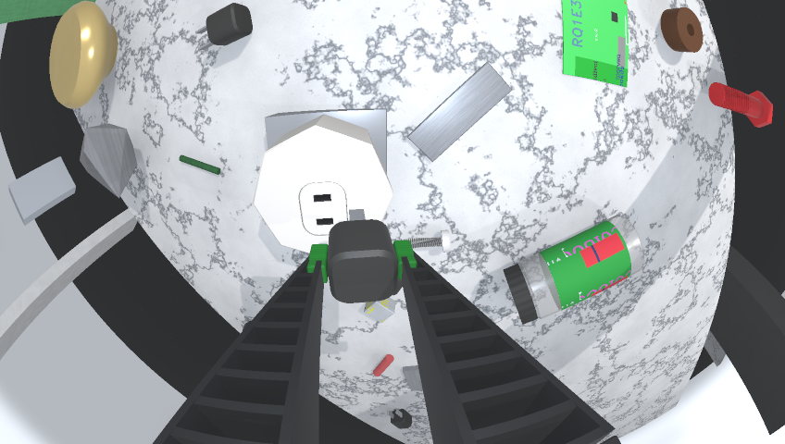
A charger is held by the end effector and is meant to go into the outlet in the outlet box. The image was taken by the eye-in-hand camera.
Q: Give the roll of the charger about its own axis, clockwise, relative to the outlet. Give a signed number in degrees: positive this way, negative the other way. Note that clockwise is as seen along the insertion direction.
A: 0.6
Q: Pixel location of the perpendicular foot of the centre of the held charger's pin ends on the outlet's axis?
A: (320, 225)
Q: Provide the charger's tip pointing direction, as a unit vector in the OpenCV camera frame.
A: [-0.16, -0.48, 0.86]
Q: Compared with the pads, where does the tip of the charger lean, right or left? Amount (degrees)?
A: 2.5 degrees left
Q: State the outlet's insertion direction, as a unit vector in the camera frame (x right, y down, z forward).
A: [-0.14, -0.47, 0.87]
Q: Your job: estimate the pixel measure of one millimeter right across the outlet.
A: 2.0
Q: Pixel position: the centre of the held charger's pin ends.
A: (356, 223)
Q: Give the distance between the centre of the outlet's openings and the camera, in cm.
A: 14.1 cm
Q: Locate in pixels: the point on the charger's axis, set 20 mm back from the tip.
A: (359, 249)
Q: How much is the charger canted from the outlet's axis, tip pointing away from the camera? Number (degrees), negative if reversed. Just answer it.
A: -1.0
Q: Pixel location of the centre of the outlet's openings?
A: (323, 210)
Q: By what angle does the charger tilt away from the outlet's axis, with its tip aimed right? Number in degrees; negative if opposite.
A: -1.6
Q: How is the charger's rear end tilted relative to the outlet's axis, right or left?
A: Right
